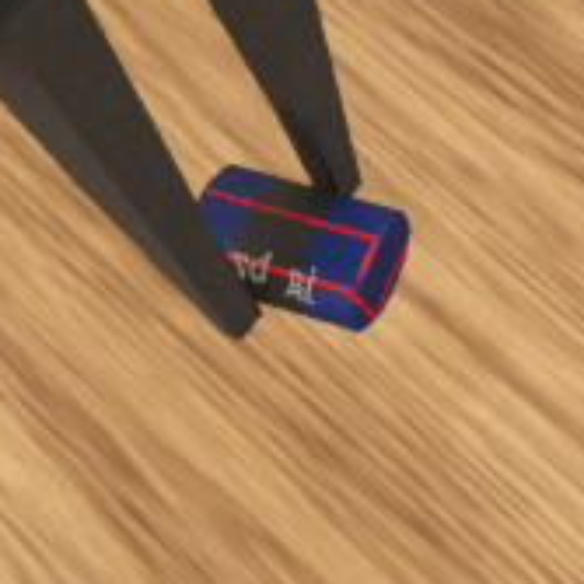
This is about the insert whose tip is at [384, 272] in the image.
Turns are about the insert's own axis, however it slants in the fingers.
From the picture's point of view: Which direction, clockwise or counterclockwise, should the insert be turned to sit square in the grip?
clockwise
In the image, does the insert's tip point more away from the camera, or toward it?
toward
